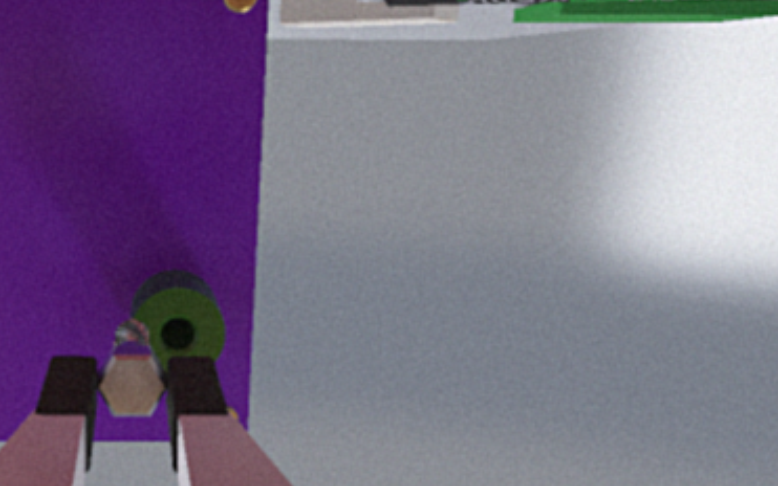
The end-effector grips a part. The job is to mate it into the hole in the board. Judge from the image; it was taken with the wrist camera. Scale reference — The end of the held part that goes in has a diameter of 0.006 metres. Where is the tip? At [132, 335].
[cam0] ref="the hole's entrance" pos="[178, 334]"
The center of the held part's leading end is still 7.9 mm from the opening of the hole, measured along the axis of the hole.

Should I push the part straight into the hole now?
No. Shift the part 8.2 mm right and 2.9 mm away from the camera. Then slide it straight in.

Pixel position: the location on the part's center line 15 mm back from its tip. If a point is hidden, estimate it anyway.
[132, 360]

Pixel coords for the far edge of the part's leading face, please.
[133, 350]

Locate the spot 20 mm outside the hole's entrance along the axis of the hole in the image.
[183, 368]
